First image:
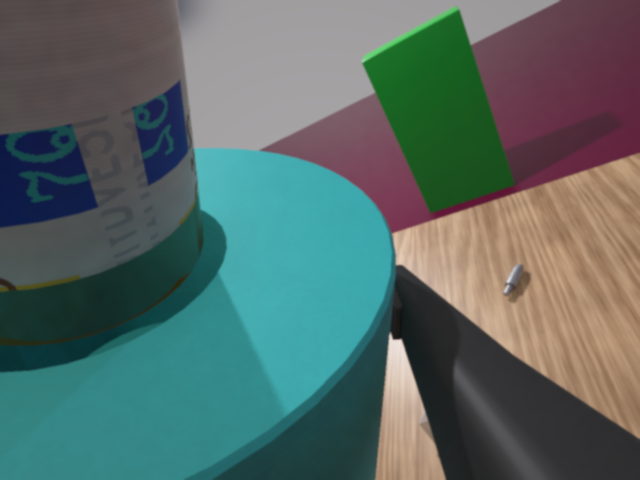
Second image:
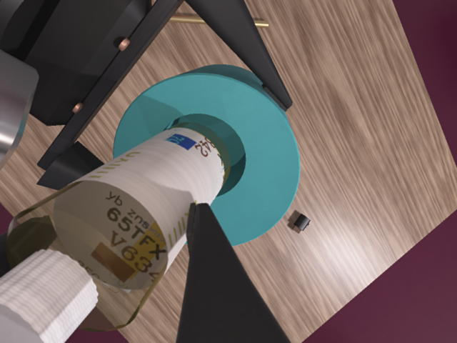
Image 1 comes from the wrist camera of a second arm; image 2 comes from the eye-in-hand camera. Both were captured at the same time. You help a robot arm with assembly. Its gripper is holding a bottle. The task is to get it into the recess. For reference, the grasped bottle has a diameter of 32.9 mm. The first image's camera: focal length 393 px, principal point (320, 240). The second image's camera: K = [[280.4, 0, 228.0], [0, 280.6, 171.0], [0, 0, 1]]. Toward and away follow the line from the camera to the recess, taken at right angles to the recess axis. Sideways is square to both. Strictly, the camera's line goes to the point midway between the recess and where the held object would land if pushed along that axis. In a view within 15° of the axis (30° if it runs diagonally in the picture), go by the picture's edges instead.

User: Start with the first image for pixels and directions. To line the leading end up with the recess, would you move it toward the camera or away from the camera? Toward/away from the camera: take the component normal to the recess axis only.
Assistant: away

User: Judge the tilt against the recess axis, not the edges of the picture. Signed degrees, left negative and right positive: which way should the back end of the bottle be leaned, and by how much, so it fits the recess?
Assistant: -2°

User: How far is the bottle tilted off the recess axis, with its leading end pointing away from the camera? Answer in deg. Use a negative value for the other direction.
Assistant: 10

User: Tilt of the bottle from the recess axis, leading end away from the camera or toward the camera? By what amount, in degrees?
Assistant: 10° away
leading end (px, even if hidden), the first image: (84, 255)
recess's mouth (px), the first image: (93, 262)
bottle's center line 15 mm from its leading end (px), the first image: (49, 162)
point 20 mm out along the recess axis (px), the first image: (35, 131)
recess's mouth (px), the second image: (200, 158)
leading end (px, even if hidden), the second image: (194, 158)
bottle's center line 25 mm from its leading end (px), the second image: (167, 184)
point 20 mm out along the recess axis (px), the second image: (190, 178)
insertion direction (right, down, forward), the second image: [0.10, -0.40, 0.91]
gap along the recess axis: 2.7 mm
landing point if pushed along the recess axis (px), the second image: (196, 156)
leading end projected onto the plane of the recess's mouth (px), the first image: (91, 270)
